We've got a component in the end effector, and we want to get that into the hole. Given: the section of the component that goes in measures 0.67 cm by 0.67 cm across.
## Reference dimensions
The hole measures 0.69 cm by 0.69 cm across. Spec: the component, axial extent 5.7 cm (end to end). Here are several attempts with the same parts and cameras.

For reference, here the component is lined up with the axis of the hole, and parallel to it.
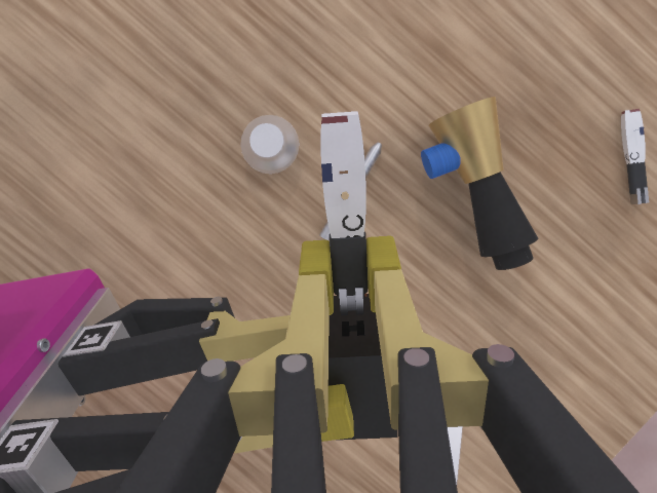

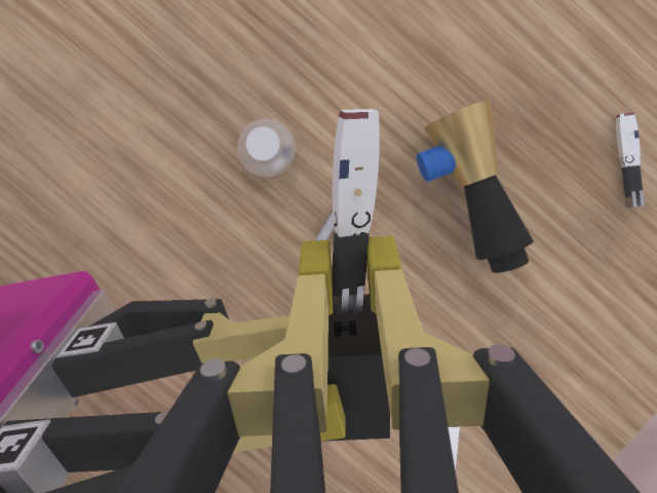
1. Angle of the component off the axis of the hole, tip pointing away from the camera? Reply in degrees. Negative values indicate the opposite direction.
-2.2
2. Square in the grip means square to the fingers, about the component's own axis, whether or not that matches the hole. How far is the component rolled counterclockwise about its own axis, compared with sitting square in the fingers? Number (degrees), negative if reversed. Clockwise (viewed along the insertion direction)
21.6
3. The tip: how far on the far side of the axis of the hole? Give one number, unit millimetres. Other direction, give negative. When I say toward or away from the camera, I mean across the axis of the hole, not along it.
-1
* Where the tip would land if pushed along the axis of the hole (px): (348, 330)
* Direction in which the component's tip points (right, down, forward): [-0.03, 0.89, 0.44]

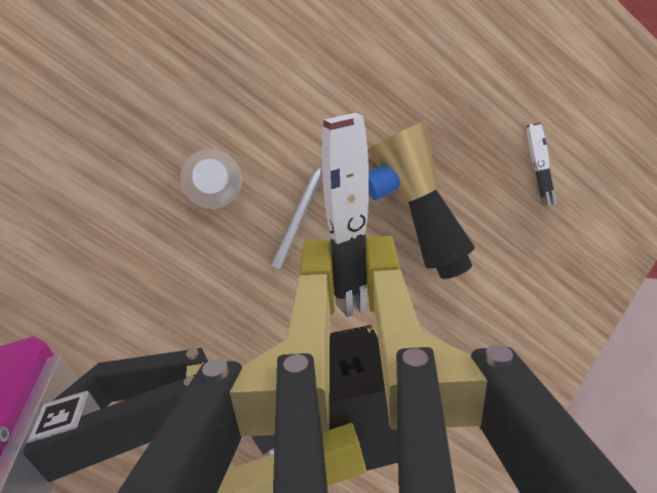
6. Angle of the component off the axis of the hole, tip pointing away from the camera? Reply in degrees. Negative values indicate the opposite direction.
3.2
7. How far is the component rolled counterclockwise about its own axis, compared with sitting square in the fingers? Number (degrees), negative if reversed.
28.7
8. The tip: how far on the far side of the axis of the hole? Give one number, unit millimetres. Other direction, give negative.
3
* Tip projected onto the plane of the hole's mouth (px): (354, 358)
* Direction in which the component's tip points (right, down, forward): [0.06, 0.84, 0.54]

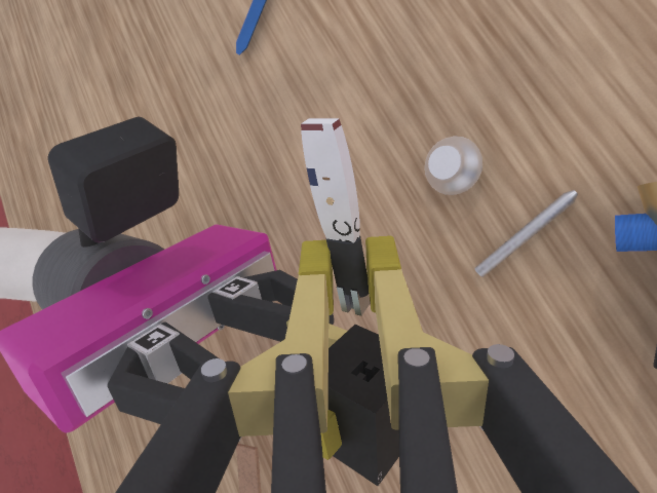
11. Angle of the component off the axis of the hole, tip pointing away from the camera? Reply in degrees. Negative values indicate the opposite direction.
3.8
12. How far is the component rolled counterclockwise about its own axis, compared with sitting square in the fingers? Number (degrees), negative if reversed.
-30.3
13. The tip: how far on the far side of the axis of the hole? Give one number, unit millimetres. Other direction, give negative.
0
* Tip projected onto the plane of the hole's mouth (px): (360, 370)
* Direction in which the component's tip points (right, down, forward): [0.18, 0.82, 0.54]

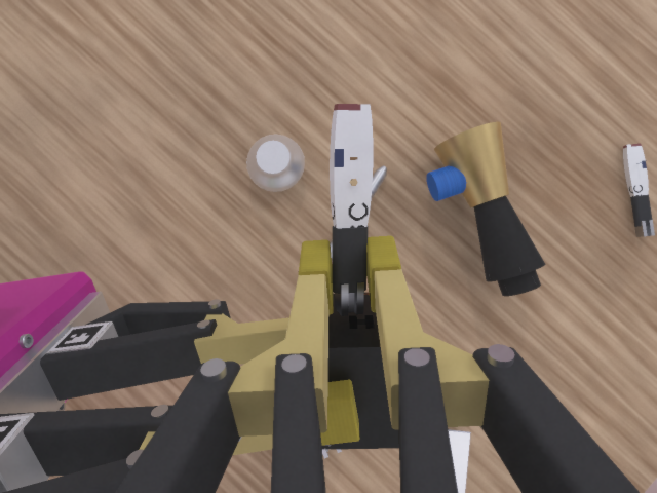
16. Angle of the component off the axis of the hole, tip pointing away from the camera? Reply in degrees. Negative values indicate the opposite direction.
-8.3
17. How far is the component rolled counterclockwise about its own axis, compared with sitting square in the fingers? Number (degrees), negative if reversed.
17.1
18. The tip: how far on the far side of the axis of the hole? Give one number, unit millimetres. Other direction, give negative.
2
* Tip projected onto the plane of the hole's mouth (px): (348, 318)
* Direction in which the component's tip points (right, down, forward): [0.00, 0.97, 0.25]

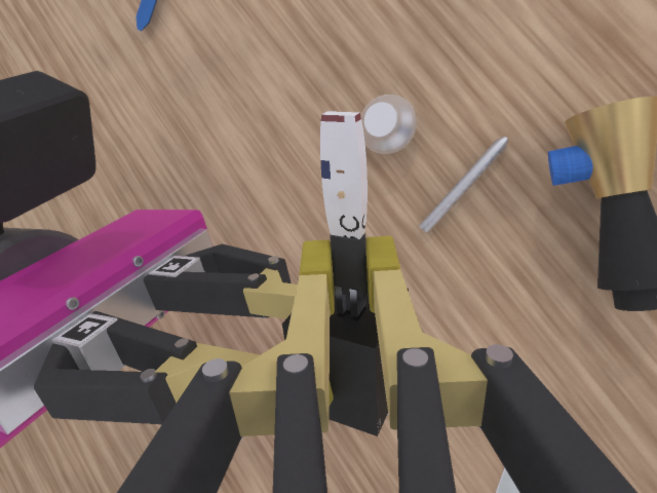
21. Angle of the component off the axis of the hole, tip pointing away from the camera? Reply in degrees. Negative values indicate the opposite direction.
-0.3
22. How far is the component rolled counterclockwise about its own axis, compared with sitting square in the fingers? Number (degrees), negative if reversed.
-25.5
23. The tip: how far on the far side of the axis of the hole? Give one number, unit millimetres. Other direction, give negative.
0
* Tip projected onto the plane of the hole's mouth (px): (351, 311)
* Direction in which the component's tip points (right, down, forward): [0.07, 0.87, 0.48]

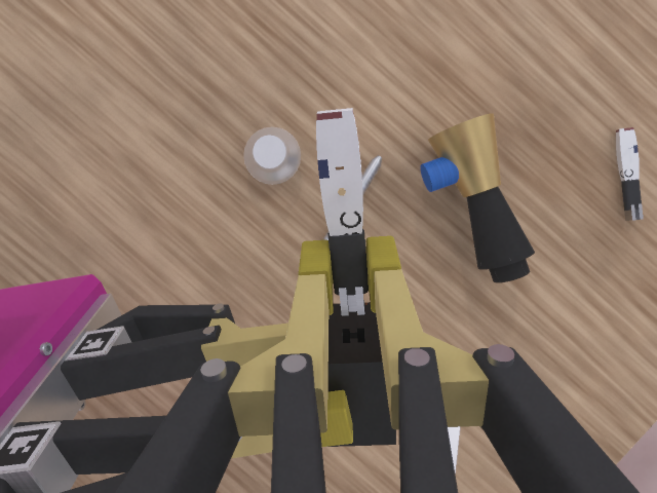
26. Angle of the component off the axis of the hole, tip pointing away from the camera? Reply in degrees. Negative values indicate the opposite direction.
-2.2
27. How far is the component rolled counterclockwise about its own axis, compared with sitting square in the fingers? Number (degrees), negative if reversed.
-2.2
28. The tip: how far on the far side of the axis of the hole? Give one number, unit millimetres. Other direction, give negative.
-2
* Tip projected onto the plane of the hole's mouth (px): (354, 340)
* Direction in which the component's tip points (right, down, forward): [0.10, 0.90, 0.43]

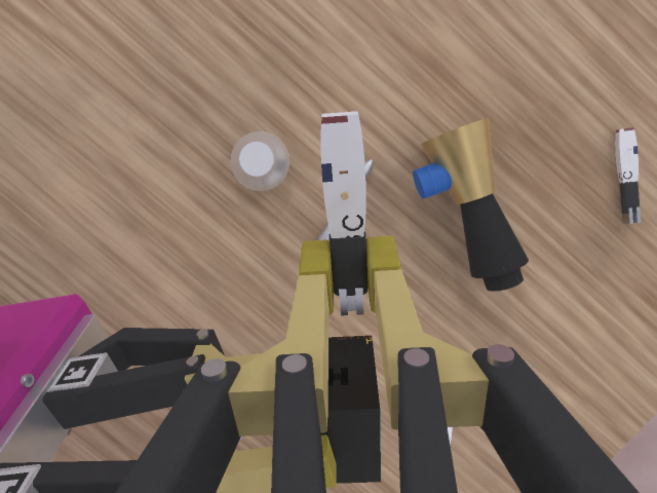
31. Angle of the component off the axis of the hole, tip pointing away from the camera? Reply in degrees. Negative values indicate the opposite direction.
-1.7
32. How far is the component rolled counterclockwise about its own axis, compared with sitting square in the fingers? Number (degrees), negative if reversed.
0.0
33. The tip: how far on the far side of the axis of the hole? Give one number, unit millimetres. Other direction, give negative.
8
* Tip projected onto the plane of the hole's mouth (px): (354, 356)
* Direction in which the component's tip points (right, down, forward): [0.07, 0.87, 0.49]
